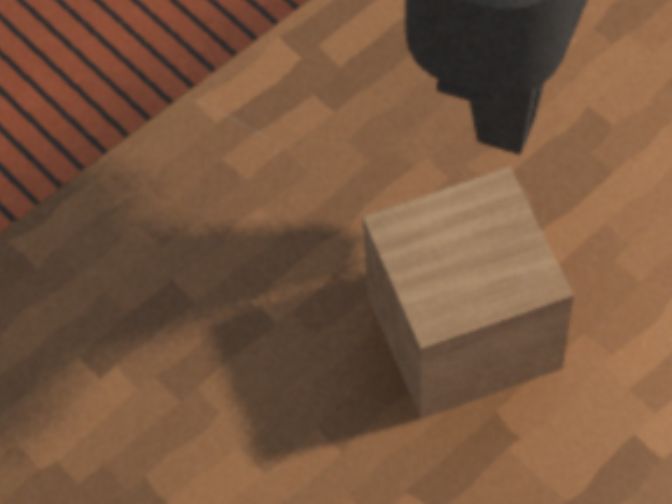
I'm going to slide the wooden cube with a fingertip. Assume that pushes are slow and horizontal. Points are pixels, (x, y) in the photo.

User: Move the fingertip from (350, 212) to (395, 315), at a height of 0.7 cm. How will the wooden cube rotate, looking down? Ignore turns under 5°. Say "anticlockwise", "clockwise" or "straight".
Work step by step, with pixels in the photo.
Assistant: In the photo, it goes mostly down.
The center of mass is at (465, 294). Projected to the push's height, it's at (464, 322).
The push's line passes left of the center of mass.
Pushing down, left of the center of mass, turns it counterclockwise.
Answer: anticlockwise
